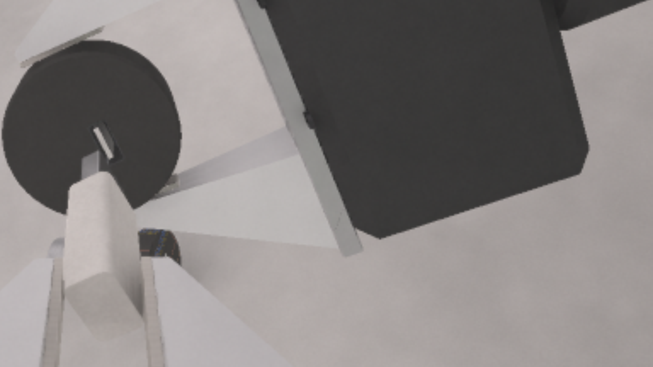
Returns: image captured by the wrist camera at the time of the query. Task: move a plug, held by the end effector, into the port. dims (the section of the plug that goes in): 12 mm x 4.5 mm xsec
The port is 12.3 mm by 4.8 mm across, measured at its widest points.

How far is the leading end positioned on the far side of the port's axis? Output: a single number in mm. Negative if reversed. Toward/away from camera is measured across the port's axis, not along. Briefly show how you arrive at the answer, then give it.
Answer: Leading end at (102, 174), port at (106, 143)
Gap along the axis ≈ 24.6 mm
Pushed straight in, it lands at (104, 135)
Its miss has a component of 7.8 px to the near side
Scale that way ≈ 3.45 px/mm
Offset = 7.8 / 3.45 = 2.3 mm
=> -2.3

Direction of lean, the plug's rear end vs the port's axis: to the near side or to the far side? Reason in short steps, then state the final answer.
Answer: Leading end at (102, 174)
30 mm back along its center line: (103, 256)
If it were straight, that would be at (99, 244)
The difference has a component of 12.7 px to the far side
At about 4.75 px/mm, that's 12.7 / 4.75 = 2.7 mm
Its rear end leans asin(2.7 / 30) = 5° that way, so its leading end points to the near side
=> far side

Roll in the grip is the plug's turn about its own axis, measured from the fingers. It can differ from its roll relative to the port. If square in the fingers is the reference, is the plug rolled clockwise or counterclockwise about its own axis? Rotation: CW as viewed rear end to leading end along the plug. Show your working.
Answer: Across its leading end, its midline runs from (94, 178) to (111, 170)
Square in the fingers, that would run from (93, 174) to (112, 174)
So it's rolled about 28° counterclockwise
=> counterclockwise

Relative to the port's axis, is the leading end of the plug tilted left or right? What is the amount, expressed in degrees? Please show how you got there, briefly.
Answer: Leading end at (102, 174)
30 mm back along its center line: (103, 256)
If it were straight, that would be at (99, 244)
The difference has a component of 4.9 px right
At about 5.47 px/mm, that's 4.9 / 5.47 = 0.9 mm
Its rear end leans asin(0.9 / 30) = 2° that way, so its leading end points left
=> 2° left

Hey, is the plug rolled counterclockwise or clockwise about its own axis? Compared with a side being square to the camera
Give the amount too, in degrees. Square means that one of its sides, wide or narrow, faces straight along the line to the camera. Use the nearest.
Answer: 28° counterclockwise

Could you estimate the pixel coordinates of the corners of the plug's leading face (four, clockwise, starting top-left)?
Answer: (81, 158), (99, 149), (123, 189), (106, 197)

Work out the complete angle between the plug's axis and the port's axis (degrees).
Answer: 5
